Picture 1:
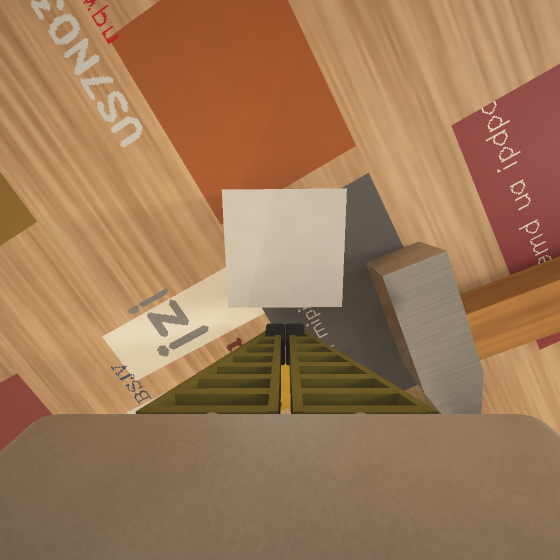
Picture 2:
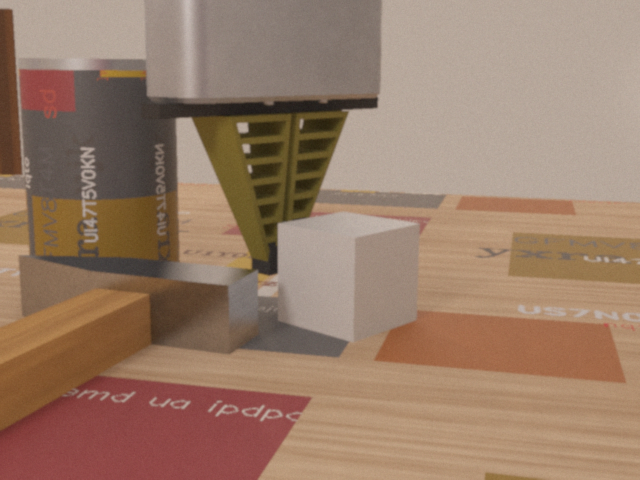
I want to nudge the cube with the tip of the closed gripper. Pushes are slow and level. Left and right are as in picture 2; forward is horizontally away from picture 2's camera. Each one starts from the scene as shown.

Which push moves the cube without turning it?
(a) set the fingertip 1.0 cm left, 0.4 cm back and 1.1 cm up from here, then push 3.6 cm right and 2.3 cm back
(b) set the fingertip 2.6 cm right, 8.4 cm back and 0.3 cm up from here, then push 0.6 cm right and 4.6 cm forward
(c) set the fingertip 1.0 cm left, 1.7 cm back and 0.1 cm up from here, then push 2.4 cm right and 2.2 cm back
(a)
